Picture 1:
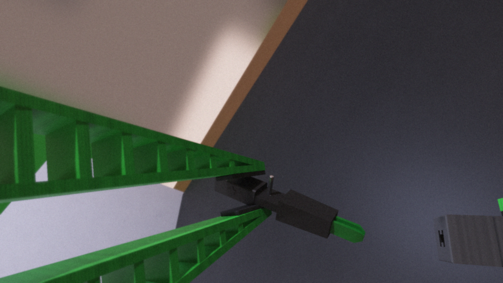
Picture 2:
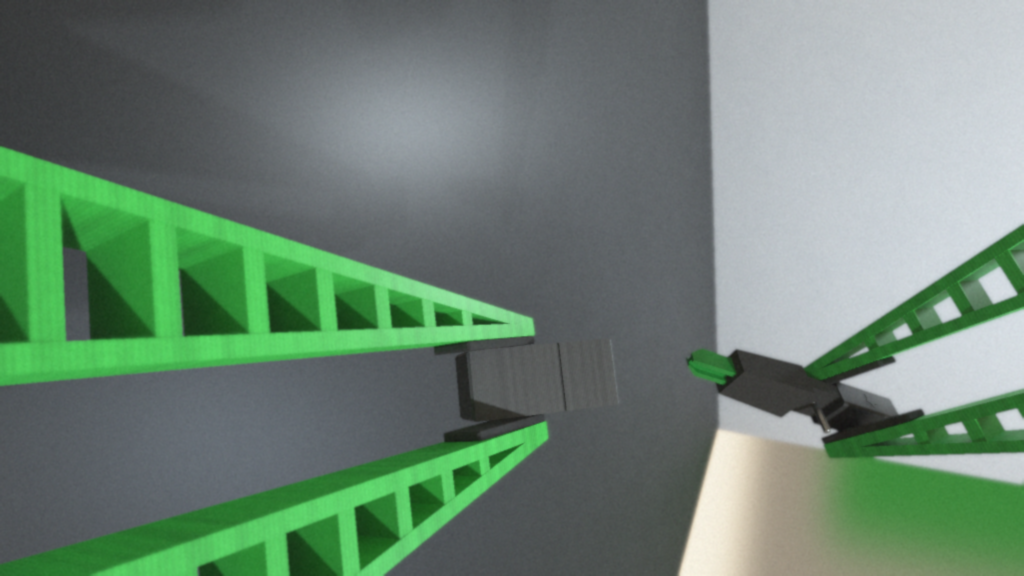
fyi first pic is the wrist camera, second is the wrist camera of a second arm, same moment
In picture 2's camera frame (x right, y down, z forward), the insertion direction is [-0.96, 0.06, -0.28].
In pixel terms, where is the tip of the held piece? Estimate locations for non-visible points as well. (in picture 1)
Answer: (364, 236)

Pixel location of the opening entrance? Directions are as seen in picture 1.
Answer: (441, 238)

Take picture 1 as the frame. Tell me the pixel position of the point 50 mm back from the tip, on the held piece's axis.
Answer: (247, 189)

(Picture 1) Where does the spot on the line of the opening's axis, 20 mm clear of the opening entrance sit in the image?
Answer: (376, 234)

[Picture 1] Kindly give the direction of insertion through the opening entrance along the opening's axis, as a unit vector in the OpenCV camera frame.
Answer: [0.95, -0.04, -0.30]

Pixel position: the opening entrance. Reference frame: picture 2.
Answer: (601, 372)

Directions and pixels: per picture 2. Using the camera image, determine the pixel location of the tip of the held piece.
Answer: (689, 359)

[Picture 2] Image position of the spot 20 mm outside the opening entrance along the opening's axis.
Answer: (677, 363)

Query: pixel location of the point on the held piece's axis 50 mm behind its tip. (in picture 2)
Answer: (842, 408)

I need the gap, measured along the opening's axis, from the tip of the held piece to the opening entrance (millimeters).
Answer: 24 mm

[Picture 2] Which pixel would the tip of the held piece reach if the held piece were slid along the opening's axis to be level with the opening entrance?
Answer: (599, 368)

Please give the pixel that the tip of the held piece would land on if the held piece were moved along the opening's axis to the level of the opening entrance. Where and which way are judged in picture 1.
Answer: (440, 240)

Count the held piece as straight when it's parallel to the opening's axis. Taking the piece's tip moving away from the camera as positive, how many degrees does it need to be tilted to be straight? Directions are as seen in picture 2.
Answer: 4.7°

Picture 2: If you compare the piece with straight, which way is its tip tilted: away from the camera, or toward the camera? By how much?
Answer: Toward the camera, 4.7 degrees

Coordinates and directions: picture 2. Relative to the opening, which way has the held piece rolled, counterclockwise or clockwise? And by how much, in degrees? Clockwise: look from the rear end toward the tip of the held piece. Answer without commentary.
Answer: clockwise, 33.7°

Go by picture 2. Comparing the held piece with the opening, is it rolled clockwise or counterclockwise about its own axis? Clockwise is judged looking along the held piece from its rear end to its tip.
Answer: clockwise

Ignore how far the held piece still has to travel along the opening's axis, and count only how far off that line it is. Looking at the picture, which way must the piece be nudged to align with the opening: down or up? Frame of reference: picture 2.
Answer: Down

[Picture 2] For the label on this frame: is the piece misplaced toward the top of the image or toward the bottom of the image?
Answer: Top

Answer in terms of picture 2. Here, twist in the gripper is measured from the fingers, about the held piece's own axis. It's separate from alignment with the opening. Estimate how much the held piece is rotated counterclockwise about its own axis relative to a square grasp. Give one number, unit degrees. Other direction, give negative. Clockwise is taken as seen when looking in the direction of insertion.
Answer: -17.0
